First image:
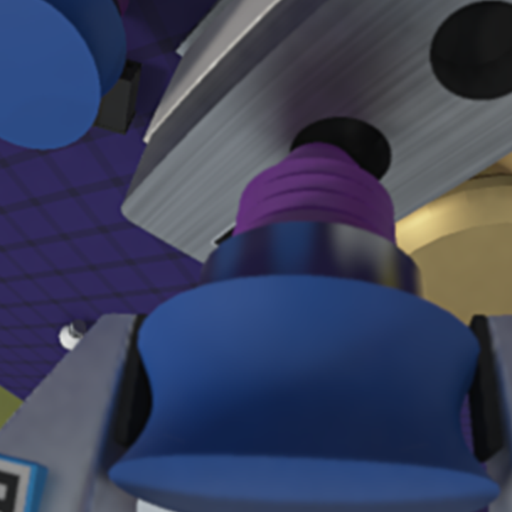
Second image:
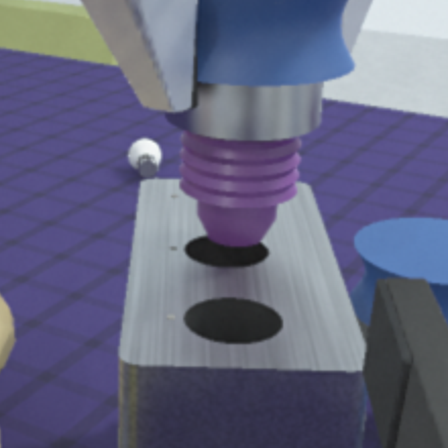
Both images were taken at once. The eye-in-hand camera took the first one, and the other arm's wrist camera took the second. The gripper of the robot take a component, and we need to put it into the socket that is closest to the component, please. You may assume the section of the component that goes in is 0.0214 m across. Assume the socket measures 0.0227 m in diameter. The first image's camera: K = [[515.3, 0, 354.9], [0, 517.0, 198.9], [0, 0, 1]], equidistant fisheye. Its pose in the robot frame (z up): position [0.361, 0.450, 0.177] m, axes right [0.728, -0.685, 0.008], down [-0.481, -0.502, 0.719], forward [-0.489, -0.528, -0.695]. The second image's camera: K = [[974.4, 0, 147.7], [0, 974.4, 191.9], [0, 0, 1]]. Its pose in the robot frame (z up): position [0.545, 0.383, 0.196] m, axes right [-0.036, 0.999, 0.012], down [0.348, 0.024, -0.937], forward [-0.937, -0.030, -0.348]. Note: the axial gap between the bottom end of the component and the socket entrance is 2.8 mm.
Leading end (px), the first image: (318, 170)
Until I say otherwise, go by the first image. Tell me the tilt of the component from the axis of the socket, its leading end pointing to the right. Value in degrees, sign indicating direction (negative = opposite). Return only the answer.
0
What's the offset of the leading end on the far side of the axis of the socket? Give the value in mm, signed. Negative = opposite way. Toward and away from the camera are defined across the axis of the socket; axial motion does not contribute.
1.4
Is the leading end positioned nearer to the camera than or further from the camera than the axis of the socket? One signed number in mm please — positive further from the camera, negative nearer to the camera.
1.4
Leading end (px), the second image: (235, 234)
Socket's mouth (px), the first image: (340, 157)
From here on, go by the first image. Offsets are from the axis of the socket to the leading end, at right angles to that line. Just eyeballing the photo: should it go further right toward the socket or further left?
It should go further right.
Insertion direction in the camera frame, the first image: [-0.01, -0.72, 0.69]
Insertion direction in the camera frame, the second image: [-0.01, 0.94, 0.35]
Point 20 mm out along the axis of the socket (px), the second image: (229, 179)
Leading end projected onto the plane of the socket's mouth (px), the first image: (319, 161)
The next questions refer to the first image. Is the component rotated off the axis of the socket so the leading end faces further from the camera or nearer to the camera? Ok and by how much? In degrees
Further, 1°
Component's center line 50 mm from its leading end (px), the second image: (245, 51)
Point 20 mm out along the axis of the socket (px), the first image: (339, 226)
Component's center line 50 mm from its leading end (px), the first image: (307, 386)
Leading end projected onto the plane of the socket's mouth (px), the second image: (234, 244)
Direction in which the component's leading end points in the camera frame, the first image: [-0.01, -0.71, 0.70]
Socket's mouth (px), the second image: (226, 250)
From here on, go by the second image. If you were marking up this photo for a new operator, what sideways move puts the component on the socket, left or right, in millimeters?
Left, 2.2 mm
